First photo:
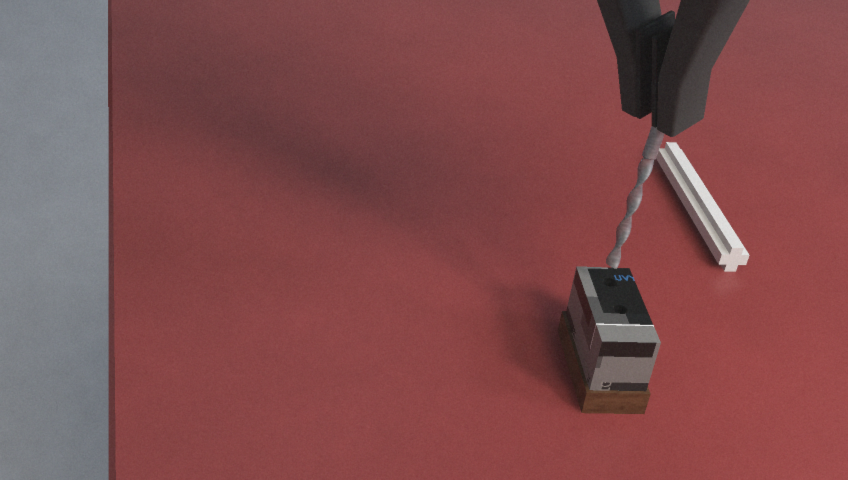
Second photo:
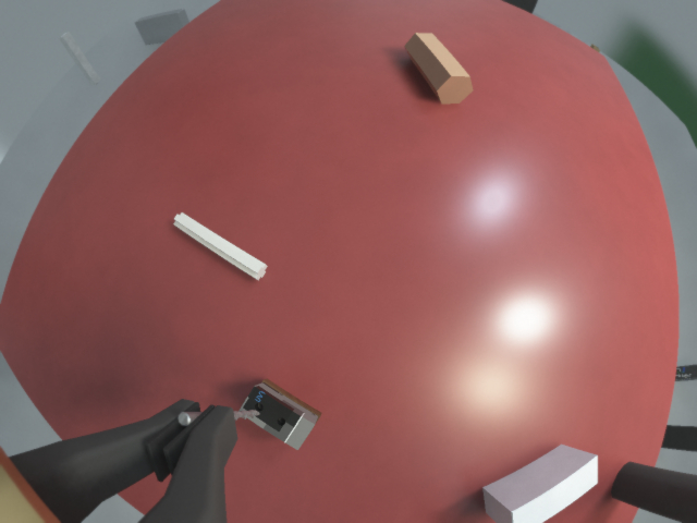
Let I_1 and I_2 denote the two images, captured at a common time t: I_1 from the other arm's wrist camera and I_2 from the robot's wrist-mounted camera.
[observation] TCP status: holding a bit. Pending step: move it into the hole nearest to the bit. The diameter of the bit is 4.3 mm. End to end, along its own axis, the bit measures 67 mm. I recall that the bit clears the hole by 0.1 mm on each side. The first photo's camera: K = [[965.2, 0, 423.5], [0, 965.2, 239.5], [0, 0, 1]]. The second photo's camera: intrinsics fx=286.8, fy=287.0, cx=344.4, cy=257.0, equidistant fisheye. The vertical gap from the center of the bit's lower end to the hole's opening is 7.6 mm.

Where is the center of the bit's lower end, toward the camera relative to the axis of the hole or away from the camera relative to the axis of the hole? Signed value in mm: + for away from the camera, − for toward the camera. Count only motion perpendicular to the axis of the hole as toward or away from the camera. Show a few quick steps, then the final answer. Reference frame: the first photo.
The first photo: leading end at (611, 265), hole at (609, 282)
The second photo: leading end at (255, 413), hole at (259, 407)
Let g be the gap along the axis, d the offset away from the first photo's camera, and s the offset to the right in the first photo
s ≈ -0.8 mm
In the first photo it looks 5.2 mm out along the axis: 0.82 g + 0.57 d = 5.2
In the second photo it looks 1.9 mm across the axis (down is positive): -1.0 d - 0.03 s = 1.9
Solving: g = 7.6 mm, d = -1.9 mm
So: -1.9
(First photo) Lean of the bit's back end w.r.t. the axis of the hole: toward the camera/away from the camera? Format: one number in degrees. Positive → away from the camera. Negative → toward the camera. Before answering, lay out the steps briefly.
Leading end at (611, 265)
30 mm back along its center line: (641, 178)
If it were straight, that would be at (632, 182)
The difference has a component of 7.1 px away from the camera
At about 1.62 px/mm, that's 7.1 / 1.62 = 4.4 mm
Its back end leans asin(4.4 / 30) = 8° that way, so its leading end points toward the camera
So: 8
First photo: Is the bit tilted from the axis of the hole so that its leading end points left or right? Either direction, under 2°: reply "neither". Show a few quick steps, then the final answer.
Leading end at (611, 265)
30 mm back along its center line: (641, 178)
If it were straight, that would be at (632, 182)
The difference has a component of 8.0 px right
At about 3.46 px/mm, that's 8.0 / 3.46 = 2.3 mm
Its back end leans asin(2.3 / 30) = 4° that way, so its leading end points left
So: Left
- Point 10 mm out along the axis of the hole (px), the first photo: (616, 256)
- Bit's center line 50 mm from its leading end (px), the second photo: (209, 417)
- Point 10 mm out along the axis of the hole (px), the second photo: (253, 410)
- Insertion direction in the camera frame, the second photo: [0.00, 0.32, 0.95]
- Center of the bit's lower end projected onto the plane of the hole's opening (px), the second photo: (260, 410)
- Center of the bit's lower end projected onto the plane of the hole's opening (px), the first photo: (606, 284)
